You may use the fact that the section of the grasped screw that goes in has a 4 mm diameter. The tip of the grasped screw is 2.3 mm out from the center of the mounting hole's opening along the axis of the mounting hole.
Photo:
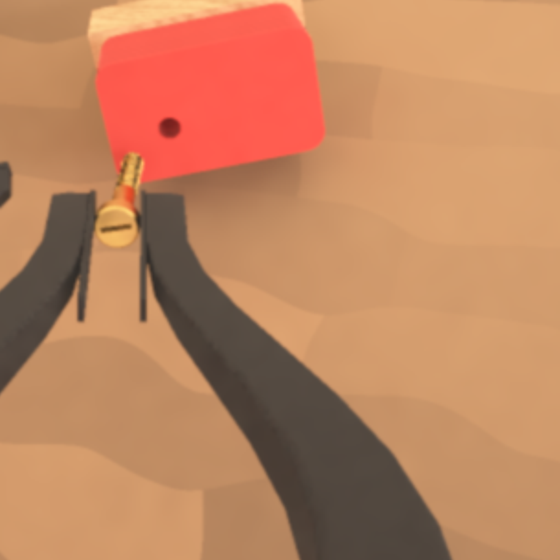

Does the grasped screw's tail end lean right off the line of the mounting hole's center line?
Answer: no
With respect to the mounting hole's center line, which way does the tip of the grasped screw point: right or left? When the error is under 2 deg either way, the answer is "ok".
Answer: right
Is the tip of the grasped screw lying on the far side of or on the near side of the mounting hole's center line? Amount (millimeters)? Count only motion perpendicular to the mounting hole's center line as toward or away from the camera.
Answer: far side, 5.7 mm
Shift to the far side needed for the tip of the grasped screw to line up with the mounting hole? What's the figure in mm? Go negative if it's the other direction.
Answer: -5.7
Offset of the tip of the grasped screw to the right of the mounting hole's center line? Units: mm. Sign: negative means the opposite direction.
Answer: -7.0
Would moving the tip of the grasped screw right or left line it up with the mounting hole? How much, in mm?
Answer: right, 7.0 mm
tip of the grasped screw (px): (133, 161)
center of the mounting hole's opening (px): (169, 128)
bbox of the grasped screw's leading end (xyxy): [122, 151, 143, 171]
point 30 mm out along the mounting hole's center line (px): (174, 194)
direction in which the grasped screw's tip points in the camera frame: [0.08, -0.40, 0.91]
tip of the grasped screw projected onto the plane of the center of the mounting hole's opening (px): (133, 157)
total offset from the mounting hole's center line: 9.0 mm
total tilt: 5 deg
